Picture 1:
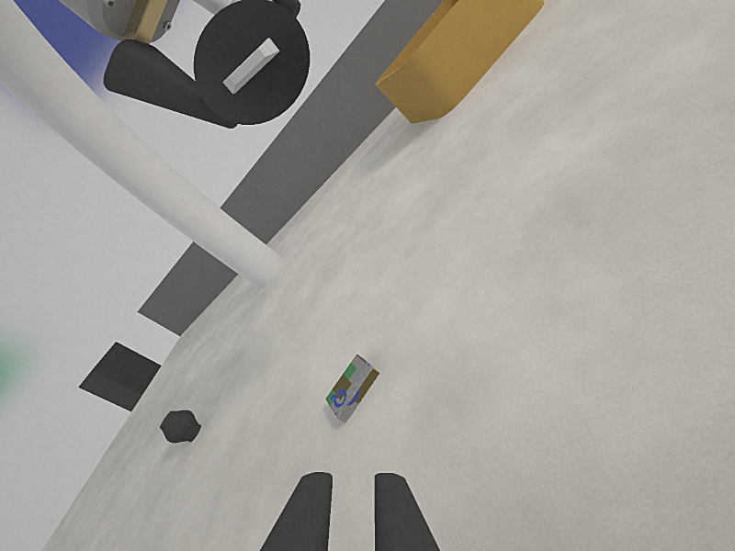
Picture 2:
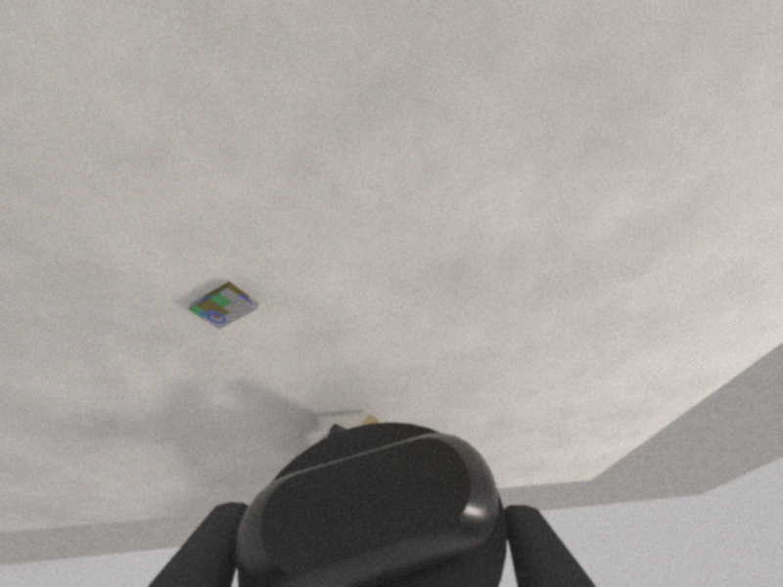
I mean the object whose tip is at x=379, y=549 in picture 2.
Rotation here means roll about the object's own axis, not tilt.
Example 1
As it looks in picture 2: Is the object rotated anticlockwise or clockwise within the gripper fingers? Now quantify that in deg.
16° anticlockwise

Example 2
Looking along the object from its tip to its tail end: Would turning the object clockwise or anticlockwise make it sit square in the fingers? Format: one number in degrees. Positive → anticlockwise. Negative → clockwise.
16

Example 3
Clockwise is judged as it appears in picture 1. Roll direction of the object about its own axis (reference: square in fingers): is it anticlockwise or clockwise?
clockwise
